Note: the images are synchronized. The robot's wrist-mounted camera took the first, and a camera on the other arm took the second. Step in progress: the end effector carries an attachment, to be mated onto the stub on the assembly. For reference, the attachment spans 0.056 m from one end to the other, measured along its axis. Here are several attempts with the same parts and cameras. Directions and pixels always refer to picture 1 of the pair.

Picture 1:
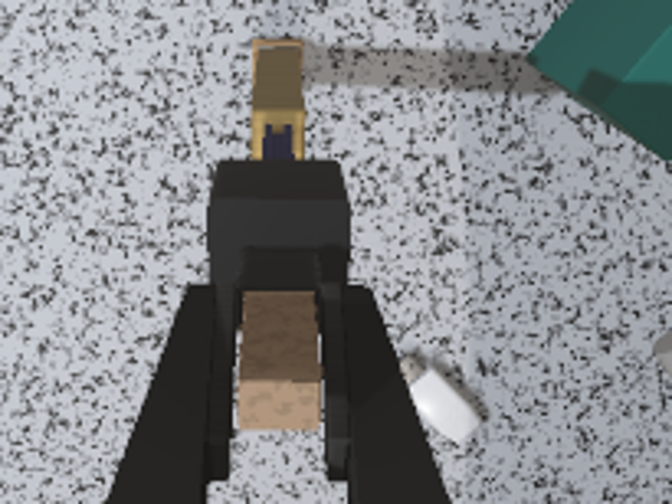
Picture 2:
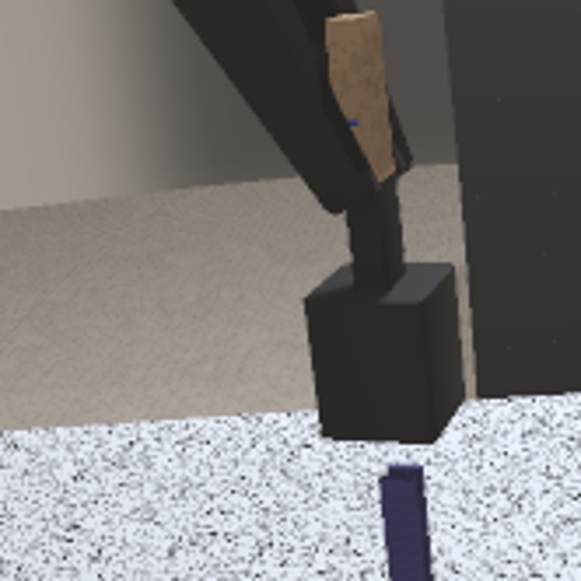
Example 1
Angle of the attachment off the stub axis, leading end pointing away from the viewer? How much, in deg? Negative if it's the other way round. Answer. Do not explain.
0
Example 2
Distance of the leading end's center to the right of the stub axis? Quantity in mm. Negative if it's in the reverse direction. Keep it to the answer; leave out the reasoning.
0.0
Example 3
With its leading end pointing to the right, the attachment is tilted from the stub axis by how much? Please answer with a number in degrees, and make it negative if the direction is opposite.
0
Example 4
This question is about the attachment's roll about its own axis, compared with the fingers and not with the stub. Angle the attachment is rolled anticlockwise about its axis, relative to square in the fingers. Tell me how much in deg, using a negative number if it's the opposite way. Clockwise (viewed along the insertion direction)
0
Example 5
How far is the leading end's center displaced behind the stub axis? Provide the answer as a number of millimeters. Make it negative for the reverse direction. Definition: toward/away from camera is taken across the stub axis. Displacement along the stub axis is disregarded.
0.0
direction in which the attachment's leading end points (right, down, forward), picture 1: [0.02, -0.30, 0.95]

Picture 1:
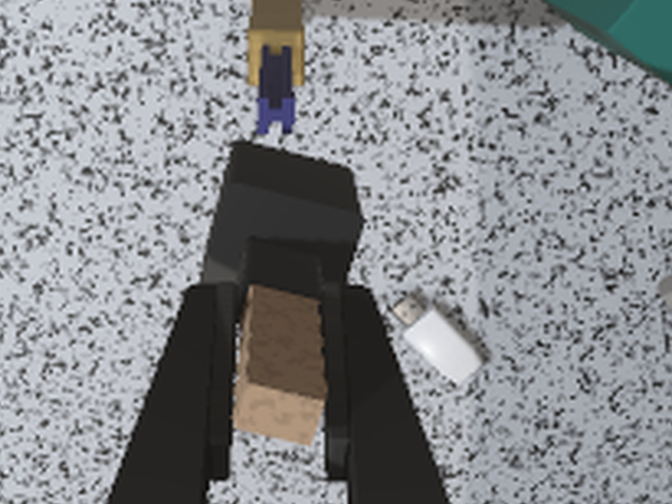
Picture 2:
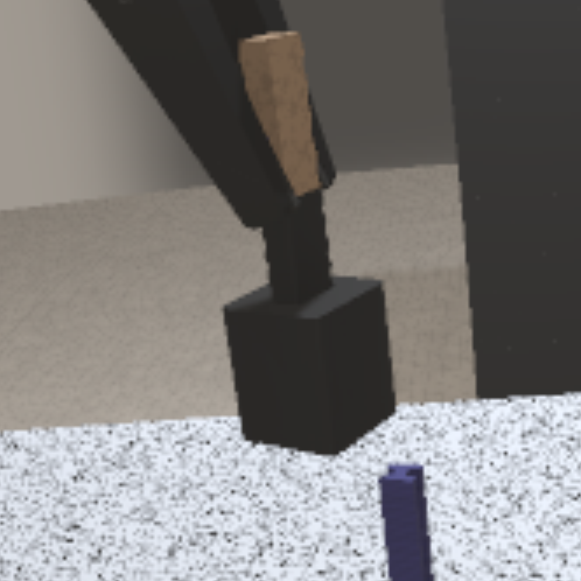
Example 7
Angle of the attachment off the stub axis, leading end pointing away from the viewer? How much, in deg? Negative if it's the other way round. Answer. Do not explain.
0
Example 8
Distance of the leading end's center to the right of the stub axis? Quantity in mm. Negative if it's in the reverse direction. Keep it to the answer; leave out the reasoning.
+0.4
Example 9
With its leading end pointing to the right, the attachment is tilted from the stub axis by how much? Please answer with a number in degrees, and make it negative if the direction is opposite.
0
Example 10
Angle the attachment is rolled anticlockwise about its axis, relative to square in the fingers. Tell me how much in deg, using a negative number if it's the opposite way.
-14
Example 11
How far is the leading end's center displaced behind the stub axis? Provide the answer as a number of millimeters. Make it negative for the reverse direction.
+11.4
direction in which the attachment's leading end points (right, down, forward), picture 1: [0.02, -0.33, 0.94]
